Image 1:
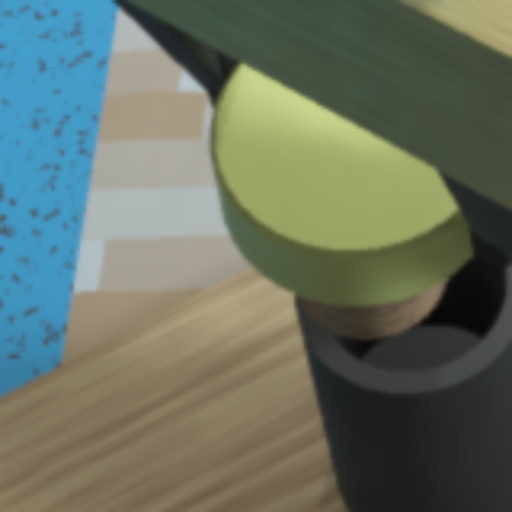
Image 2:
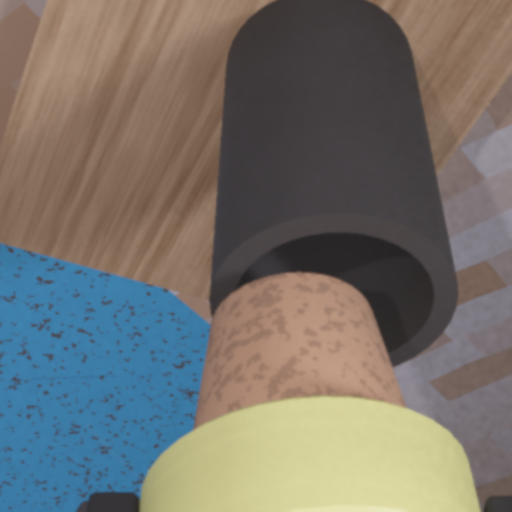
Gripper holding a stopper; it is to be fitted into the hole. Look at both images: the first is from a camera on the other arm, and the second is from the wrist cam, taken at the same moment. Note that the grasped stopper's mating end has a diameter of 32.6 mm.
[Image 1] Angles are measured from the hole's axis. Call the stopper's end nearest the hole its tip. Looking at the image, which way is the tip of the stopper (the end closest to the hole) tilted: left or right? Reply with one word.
left

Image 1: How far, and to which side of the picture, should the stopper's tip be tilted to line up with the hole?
2° to the right

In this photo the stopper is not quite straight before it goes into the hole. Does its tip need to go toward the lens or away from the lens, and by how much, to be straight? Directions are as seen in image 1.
Toward the lens, 2°

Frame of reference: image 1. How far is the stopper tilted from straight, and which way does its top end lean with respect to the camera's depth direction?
2 degrees, top end toward the camera

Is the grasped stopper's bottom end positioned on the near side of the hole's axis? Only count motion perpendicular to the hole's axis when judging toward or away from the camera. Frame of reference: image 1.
no

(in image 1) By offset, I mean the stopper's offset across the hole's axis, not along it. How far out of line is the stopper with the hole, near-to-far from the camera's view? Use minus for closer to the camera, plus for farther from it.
+3 mm
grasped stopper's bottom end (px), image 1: [370, 268]
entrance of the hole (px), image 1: [412, 284]
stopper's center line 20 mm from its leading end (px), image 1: [364, 208]
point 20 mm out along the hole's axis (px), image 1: [403, 223]
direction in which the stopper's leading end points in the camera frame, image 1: [-0.04, 0.64, 0.76]
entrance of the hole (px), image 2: [334, 303]
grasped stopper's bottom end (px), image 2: [292, 328]
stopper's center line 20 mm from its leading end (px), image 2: [301, 434]
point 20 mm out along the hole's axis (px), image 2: [340, 406]
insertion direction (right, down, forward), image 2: [-0.04, -0.65, 0.76]
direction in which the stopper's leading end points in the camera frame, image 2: [-0.10, -0.65, 0.75]
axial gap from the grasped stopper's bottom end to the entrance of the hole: 3 mm
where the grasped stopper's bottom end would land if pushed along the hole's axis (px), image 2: [292, 315]
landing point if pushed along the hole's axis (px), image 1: [371, 276]
